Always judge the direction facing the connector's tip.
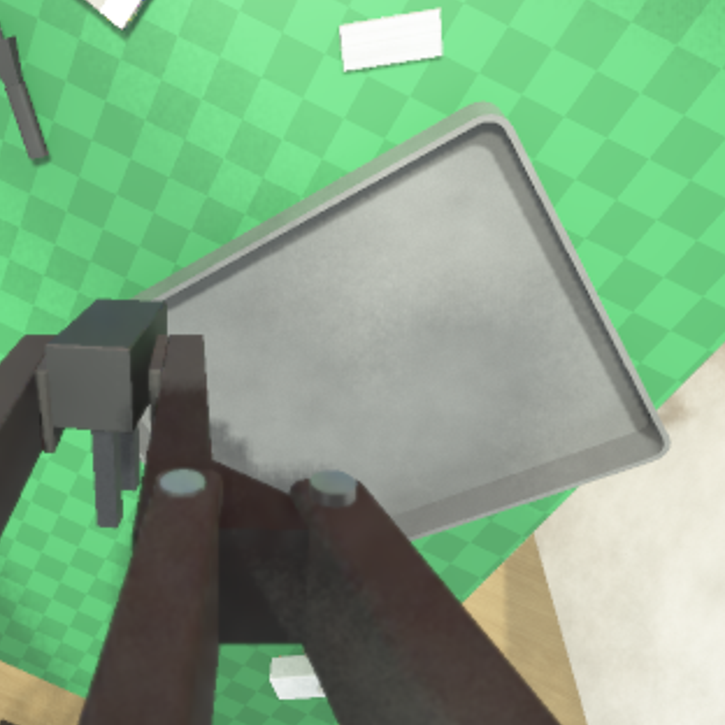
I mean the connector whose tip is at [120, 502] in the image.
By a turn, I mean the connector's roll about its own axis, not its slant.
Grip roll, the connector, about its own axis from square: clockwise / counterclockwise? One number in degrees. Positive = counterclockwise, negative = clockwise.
9
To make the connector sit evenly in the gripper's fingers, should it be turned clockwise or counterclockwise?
Clockwise
